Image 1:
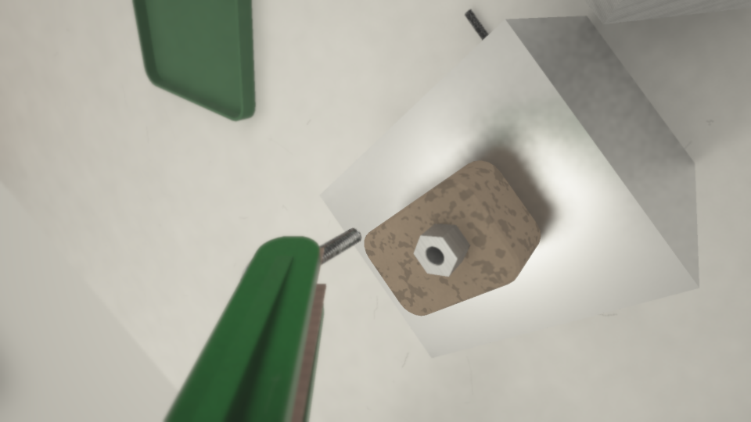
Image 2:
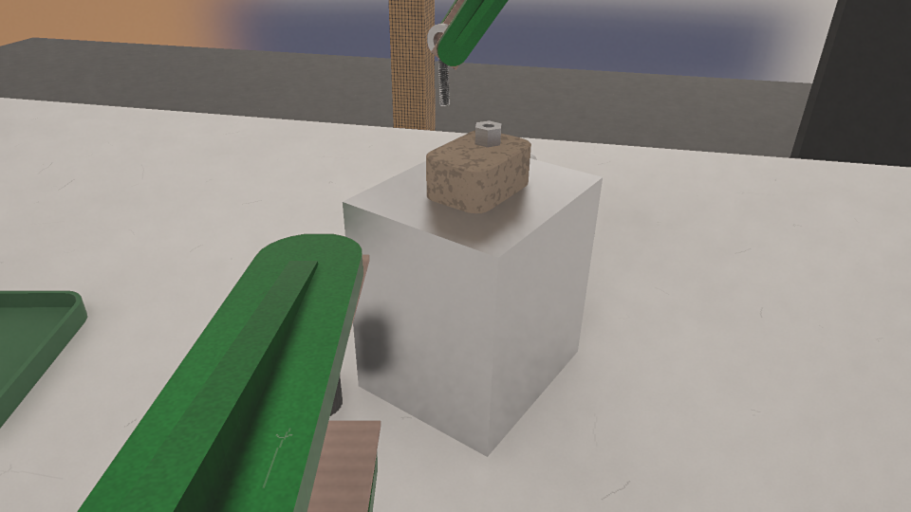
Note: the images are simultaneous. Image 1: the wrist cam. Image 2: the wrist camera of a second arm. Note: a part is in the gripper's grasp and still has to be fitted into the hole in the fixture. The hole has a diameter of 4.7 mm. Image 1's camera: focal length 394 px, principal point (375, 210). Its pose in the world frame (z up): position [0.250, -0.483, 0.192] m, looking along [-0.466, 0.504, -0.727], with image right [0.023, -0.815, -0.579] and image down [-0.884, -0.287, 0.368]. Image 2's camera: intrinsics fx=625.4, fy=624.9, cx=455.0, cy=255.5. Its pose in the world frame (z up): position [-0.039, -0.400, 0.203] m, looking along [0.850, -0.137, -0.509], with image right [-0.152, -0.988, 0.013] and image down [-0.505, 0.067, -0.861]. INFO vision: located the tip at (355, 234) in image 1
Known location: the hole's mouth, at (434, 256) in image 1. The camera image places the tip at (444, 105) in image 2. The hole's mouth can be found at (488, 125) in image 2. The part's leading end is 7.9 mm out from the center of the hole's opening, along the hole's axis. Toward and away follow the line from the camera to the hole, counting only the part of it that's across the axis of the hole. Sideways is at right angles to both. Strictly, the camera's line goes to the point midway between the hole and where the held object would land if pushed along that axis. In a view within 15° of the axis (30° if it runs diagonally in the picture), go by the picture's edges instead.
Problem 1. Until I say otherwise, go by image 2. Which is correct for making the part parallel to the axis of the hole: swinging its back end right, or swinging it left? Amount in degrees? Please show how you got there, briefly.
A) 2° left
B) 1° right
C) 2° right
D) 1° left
Tip at (444, 105)
30 mm back along its center line: (441, 25)
If it were straight, that would be at (445, 25)
The difference has a component of 3.6 px left
At about 2.69 px/mm, that's 3.6 / 2.69 = 1.3 mm
Its back end leans asin(1.3 / 30) = 2° that way, so its tip points right
Answer: C
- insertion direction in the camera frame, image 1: [0.58, -0.37, 0.73]
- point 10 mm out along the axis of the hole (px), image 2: (489, 100)
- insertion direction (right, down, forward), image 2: [-0.01, 0.86, 0.51]
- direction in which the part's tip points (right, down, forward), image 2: [0.03, 0.87, 0.49]
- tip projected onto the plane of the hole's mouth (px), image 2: (444, 124)
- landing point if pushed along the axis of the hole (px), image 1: (375, 222)
